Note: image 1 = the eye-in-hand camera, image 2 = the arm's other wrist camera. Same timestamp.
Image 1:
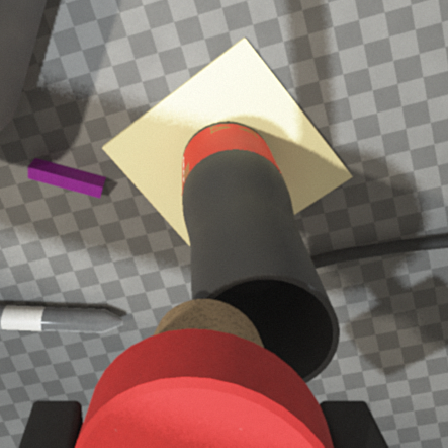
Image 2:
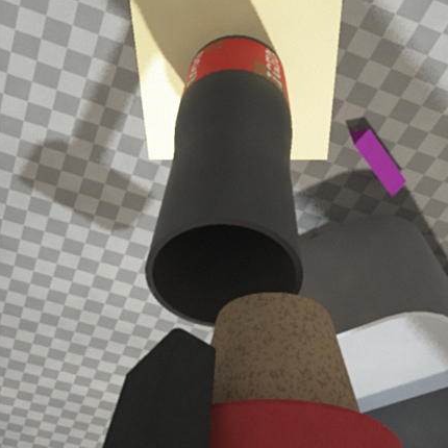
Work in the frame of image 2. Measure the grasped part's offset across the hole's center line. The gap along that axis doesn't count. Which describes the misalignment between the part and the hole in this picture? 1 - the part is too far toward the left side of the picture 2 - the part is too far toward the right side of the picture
2

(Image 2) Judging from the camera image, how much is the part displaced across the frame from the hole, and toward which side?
12 mm toward the right

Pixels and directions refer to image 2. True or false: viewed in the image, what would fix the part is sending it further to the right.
False

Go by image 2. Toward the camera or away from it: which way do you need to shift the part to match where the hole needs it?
Toward

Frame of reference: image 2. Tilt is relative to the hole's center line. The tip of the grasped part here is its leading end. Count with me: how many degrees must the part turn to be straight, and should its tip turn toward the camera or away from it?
8 degrees, away from the camera.

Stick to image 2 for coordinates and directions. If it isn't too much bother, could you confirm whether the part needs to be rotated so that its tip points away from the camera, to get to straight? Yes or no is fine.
Yes
